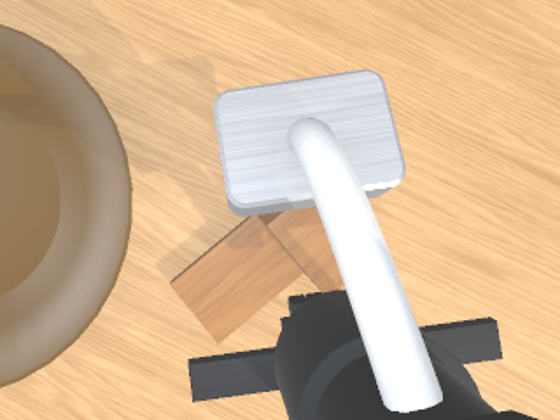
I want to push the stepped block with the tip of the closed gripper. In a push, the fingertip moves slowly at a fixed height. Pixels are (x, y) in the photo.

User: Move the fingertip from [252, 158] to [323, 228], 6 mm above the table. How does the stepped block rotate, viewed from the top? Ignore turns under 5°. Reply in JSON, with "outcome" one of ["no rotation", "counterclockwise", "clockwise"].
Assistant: {"outcome": "clockwise"}
